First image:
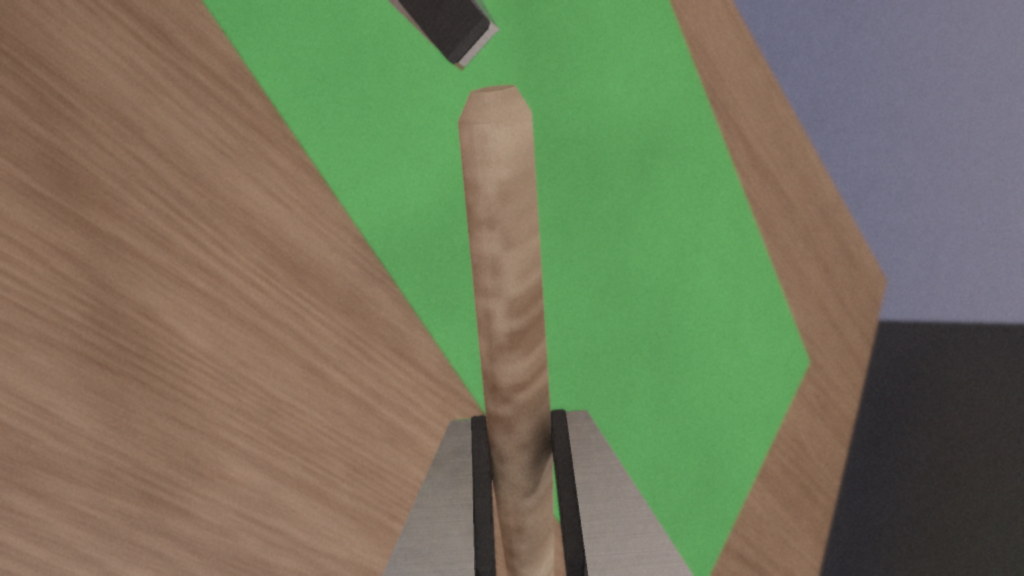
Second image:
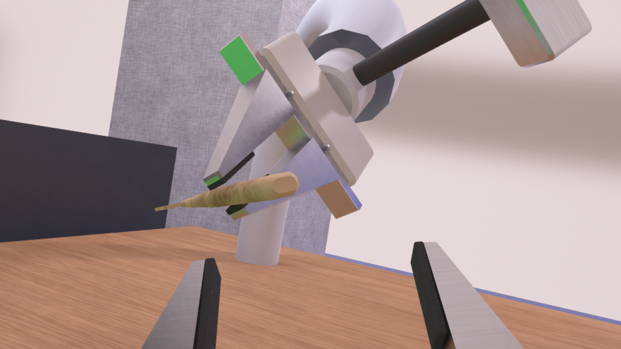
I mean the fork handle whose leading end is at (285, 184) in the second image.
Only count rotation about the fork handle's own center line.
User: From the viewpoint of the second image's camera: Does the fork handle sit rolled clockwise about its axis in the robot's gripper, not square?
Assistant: yes
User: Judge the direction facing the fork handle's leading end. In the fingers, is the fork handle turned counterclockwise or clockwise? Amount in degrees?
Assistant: clockwise, 26.1°
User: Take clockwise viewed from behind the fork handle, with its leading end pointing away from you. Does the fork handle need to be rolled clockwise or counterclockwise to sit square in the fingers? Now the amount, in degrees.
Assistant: clockwise, 26.1°
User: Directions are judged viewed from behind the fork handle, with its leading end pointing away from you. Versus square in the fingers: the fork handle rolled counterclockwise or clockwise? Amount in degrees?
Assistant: counterclockwise, 26.1°
